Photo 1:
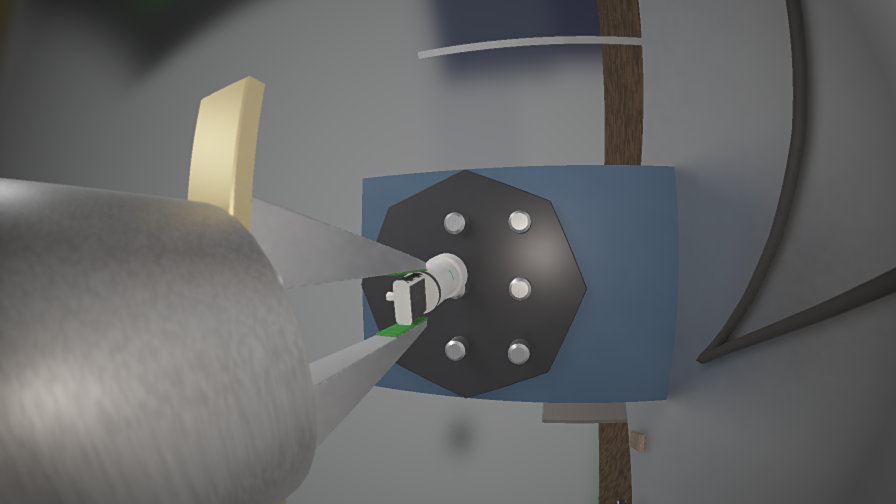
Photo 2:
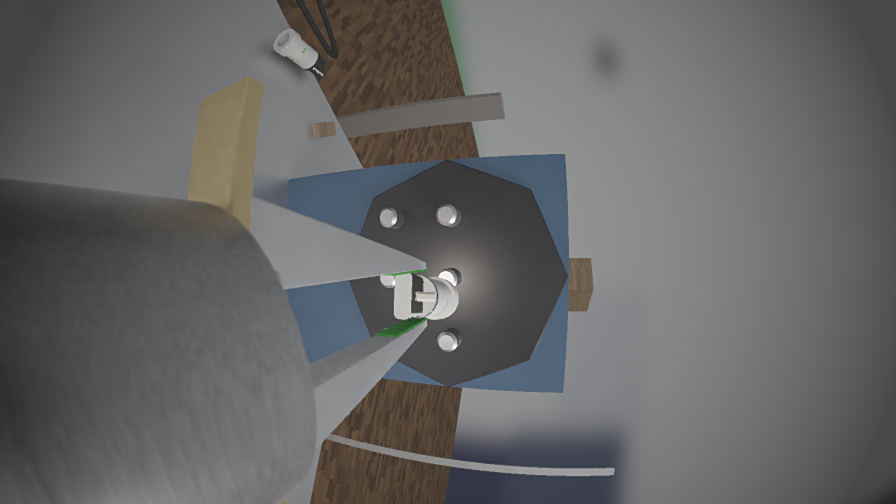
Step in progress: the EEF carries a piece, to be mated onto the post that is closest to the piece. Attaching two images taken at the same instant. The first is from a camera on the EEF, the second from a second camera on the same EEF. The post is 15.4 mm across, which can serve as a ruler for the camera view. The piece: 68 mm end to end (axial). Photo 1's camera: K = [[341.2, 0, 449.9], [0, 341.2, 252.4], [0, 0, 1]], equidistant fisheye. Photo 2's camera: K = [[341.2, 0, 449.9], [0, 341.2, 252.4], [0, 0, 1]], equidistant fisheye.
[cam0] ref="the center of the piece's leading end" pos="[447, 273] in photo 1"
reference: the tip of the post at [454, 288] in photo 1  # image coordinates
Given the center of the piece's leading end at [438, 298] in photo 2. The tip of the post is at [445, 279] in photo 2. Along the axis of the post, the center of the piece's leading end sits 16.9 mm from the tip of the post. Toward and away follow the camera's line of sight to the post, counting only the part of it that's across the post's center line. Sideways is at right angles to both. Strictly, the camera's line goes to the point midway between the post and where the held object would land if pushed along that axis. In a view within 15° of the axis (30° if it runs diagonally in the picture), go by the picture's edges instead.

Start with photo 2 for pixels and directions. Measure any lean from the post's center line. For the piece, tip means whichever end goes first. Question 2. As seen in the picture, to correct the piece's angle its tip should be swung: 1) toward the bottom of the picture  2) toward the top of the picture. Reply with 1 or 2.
2

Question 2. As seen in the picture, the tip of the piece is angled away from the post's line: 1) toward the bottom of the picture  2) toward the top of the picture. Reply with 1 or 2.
1

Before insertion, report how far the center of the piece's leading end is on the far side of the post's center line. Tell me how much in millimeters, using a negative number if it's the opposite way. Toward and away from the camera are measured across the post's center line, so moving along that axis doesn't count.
4.0

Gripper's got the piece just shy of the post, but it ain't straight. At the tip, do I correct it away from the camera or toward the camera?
Toward

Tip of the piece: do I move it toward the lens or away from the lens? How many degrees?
Toward the lens, 6°
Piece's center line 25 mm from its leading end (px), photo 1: [434, 282]
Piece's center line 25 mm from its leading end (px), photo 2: [428, 297]
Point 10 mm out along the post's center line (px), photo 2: [441, 280]
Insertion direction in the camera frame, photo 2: [0.27, 0.00, 0.96]
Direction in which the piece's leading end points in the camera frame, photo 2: [0.22, 0.15, 0.96]
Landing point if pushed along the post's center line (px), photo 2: [445, 295]
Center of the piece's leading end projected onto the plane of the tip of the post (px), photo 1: [454, 272]
